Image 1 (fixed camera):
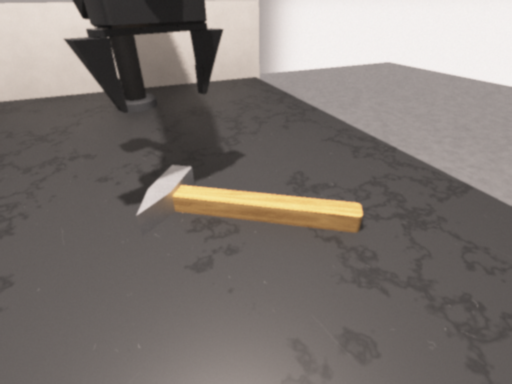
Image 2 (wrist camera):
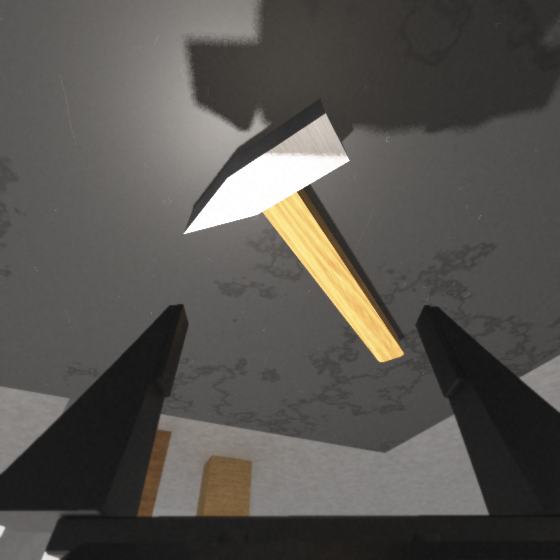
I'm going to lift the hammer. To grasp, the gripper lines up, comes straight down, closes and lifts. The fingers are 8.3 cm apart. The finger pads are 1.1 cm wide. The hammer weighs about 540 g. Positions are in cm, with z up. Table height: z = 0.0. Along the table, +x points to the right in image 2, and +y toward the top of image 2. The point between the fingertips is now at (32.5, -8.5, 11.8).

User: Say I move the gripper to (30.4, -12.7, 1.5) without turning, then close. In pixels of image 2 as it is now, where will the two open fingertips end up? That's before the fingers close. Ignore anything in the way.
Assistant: (199, 240) and (321, 241)

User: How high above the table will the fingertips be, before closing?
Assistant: 1.5 cm

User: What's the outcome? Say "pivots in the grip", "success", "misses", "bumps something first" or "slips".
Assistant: bumps something first

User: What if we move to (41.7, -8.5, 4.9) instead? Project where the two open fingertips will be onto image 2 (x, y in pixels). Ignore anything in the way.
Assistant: (393, 211) and (552, 212)

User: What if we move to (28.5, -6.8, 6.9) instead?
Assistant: (108, 201) and (301, 203)

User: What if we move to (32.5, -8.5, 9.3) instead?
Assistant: (198, 268) and (399, 269)

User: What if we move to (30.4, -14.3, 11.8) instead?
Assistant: (165, 394) and (339, 394)

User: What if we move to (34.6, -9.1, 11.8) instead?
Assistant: (246, 323) and (470, 324)

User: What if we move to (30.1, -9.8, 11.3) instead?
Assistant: (132, 326) and (343, 327)

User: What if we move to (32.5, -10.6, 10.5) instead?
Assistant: (202, 322) and (395, 323)
